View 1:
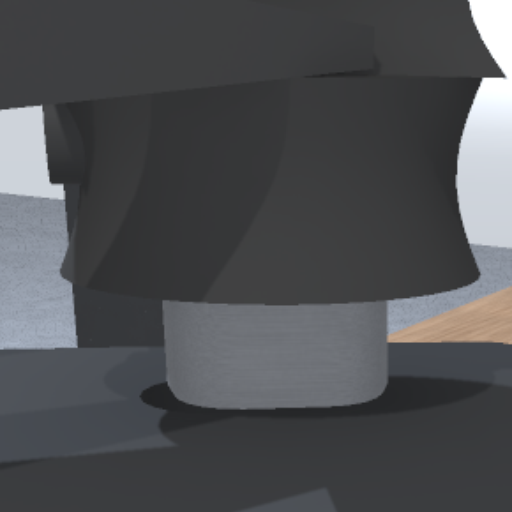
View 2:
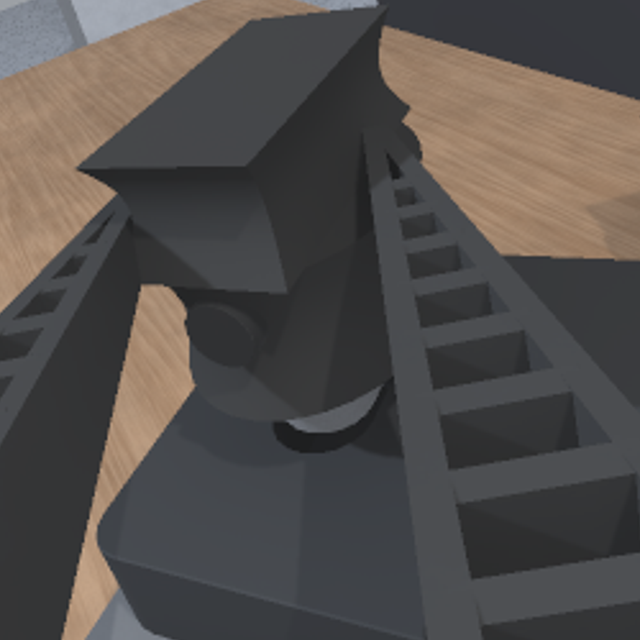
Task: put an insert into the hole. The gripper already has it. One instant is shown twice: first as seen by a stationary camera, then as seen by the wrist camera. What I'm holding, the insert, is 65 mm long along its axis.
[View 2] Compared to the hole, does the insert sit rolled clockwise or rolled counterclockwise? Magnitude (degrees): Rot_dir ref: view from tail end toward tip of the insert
counterclockwise, 1°

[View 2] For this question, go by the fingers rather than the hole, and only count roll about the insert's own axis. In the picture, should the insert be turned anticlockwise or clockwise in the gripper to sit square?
anticlockwise

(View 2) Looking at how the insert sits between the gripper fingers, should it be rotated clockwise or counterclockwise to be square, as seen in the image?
Counterclockwise

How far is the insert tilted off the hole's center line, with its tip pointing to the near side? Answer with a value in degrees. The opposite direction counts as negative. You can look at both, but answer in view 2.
0

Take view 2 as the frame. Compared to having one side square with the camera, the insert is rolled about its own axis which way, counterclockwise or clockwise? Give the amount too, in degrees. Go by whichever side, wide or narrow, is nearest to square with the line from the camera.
clockwise, 33°

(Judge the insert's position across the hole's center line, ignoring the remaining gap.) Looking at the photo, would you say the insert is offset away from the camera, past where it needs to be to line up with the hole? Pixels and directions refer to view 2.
Yes

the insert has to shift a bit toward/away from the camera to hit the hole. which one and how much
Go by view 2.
toward, 3.1 mm

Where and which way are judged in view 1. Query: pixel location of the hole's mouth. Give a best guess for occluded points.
(255, 393)

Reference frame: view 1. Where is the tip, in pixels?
(279, 391)

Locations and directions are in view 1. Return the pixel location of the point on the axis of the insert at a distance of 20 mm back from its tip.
(275, 250)

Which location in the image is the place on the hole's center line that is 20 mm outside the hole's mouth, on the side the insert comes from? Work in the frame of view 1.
(250, 252)

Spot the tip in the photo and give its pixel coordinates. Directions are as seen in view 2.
(340, 377)

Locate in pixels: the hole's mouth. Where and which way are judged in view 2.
(336, 390)

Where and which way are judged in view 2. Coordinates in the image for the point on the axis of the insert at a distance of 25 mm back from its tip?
(309, 275)

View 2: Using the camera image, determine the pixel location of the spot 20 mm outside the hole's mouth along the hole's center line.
(311, 309)

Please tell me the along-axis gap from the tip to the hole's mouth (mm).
0.2 mm

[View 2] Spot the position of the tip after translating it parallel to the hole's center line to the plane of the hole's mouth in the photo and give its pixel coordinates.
(340, 377)

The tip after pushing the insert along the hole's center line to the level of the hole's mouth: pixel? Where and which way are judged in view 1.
(279, 392)
